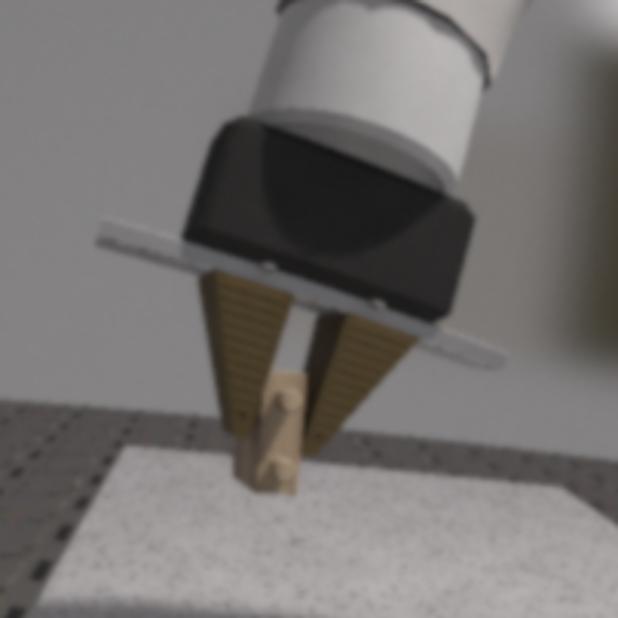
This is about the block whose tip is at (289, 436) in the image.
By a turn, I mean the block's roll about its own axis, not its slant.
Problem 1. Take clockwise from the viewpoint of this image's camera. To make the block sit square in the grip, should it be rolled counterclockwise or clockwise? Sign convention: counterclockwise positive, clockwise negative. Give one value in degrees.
-11.9
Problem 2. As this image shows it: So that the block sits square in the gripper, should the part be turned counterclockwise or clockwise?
clockwise
